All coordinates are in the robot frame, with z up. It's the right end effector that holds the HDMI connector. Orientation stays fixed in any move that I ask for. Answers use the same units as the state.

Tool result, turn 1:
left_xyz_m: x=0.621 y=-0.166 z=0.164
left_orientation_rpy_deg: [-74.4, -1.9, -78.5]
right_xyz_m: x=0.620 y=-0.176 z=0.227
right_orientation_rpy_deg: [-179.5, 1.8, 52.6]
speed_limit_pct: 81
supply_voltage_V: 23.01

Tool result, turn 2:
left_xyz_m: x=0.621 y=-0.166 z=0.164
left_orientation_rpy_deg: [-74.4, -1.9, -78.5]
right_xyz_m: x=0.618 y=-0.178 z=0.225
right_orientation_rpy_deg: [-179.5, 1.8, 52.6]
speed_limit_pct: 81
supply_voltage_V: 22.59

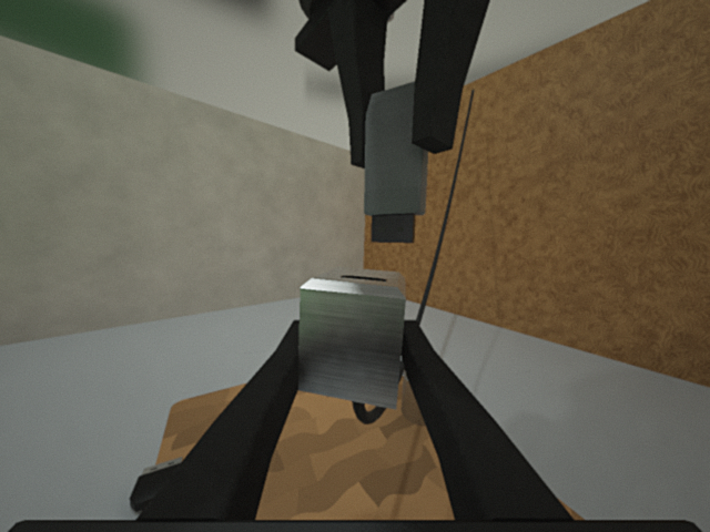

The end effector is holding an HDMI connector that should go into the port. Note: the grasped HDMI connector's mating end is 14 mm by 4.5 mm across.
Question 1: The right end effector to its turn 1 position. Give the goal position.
x=0.620 y=-0.176 z=0.227

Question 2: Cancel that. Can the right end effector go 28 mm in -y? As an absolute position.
x=0.618 y=-0.206 z=0.225
